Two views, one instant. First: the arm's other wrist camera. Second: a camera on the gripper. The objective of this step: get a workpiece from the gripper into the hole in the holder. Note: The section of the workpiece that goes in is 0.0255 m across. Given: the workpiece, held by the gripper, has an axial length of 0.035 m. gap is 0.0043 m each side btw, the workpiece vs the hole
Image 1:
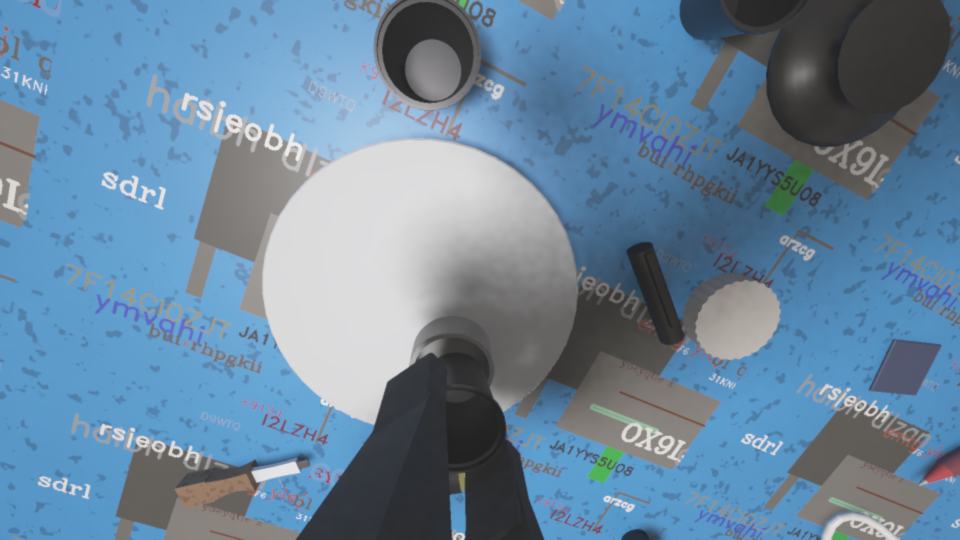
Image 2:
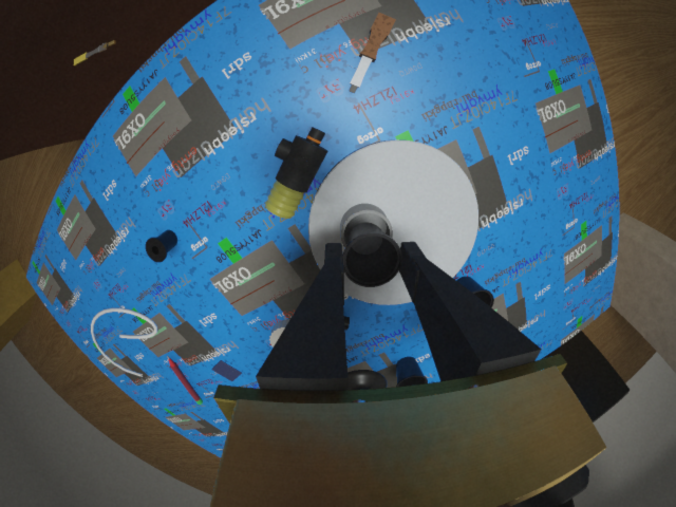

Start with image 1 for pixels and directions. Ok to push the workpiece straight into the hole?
Yes. It's lined up and straight, so slide it straight in.
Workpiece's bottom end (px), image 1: [455, 378]
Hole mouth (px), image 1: [451, 371]
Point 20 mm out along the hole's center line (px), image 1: [451, 398]
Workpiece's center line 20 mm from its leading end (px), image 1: [455, 406]
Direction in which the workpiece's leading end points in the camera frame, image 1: [-0.06, -0.29, 0.95]
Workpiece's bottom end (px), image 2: [366, 239]
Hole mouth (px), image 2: [367, 235]
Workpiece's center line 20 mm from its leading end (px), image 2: [369, 251]
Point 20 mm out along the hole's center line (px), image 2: [370, 246]
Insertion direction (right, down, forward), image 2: [-0.02, -0.44, 0.90]
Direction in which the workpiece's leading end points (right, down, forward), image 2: [-0.02, -0.44, 0.90]
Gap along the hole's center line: 4.7 mm
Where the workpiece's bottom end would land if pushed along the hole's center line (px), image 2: [365, 236]
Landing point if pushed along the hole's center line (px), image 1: [455, 372]
